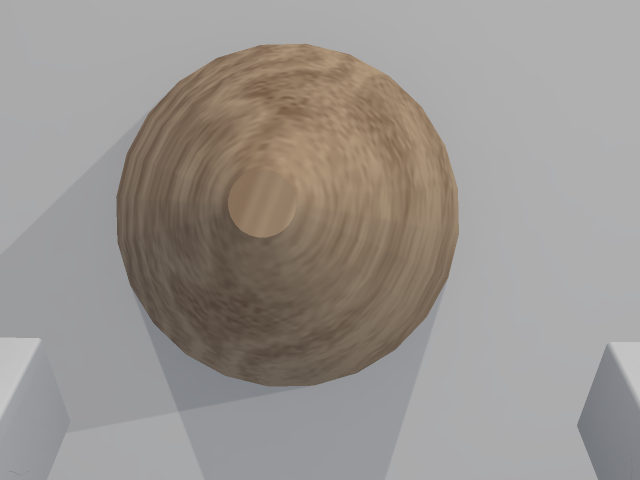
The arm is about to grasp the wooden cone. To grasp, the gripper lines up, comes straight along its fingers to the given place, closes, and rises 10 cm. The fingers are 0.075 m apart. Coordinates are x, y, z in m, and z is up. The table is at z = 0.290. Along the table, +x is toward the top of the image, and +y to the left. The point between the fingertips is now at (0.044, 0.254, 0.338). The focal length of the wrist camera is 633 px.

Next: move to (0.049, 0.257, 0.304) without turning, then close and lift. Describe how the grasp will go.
It slips out of the fingers as they lift.
